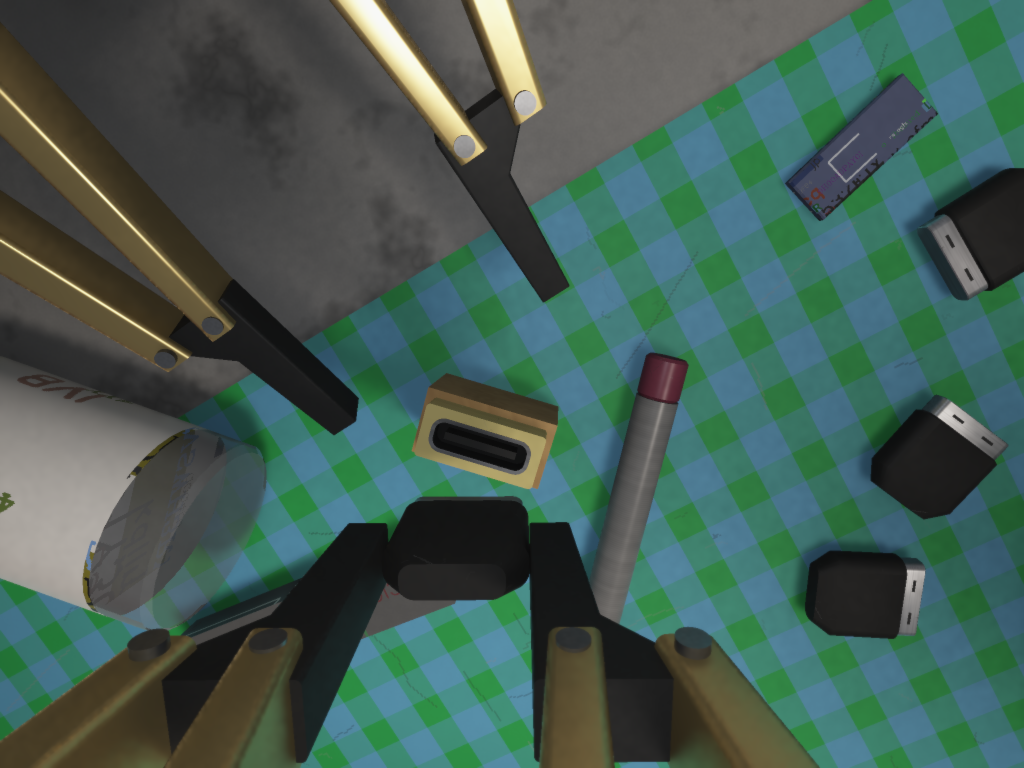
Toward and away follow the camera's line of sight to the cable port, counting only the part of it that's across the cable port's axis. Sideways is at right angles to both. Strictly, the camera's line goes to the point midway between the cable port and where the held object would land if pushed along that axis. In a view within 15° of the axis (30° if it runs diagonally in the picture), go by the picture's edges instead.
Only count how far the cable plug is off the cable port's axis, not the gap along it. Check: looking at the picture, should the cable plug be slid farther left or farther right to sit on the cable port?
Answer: Farther left
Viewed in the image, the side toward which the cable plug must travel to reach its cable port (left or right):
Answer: Left
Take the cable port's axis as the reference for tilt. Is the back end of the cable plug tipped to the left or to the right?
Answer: right
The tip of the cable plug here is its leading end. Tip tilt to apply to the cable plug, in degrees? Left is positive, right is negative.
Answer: -3.8°
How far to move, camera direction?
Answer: 7.1 mm toward the camera.
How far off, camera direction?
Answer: 7.1 mm too far from the camera.
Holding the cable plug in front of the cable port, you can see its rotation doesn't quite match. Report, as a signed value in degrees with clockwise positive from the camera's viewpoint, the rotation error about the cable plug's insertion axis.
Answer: -16.4 degrees
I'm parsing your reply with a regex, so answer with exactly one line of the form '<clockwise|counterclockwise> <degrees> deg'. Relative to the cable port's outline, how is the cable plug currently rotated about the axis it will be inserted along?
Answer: counterclockwise 16.4 deg
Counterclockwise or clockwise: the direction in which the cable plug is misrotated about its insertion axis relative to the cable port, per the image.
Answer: counterclockwise
